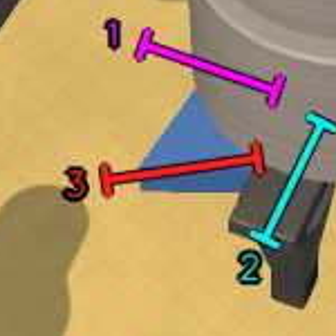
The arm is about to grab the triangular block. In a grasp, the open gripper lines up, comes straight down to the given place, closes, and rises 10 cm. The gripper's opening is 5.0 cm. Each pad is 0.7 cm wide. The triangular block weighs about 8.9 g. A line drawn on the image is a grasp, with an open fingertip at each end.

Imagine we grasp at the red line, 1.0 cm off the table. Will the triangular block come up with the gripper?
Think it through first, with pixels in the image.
Open fingertips: [106, 180] and [257, 158]
Way in: clear.
The fingers overlap it by 0.4 cm from their tips.
Width at the pads: 3.6 cm
Once gripped, the pads press on it about 5° from head-on.
Weight: about 8.9 g
Center of mass: [200, 149], 0.9 cm horizontally from the middle of where it's gripped
The pads can hold that.
Answer: Yes
